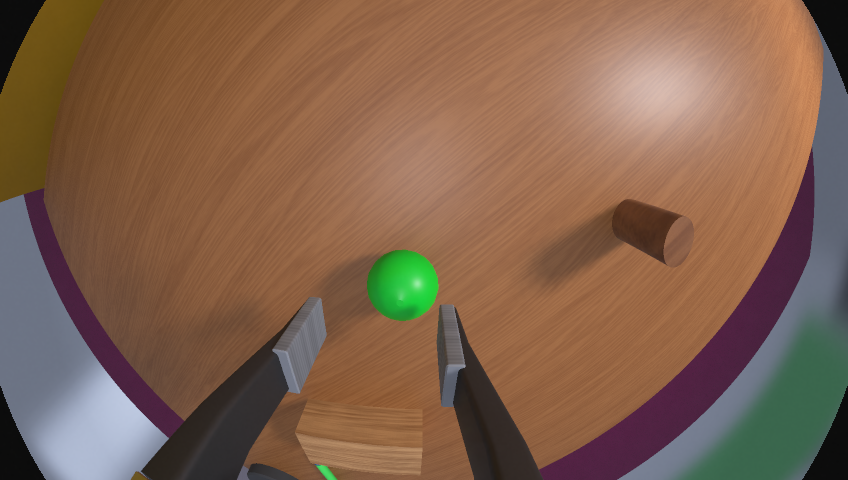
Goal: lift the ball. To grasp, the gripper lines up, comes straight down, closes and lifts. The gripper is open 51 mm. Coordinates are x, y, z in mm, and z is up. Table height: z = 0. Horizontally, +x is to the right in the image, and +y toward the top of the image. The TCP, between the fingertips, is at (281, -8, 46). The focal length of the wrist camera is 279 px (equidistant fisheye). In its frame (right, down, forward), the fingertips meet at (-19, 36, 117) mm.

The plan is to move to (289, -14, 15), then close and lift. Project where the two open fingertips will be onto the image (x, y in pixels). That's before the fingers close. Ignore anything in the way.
(355, 297) and (448, 301)

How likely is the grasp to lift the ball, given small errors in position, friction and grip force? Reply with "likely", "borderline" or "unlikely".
likely
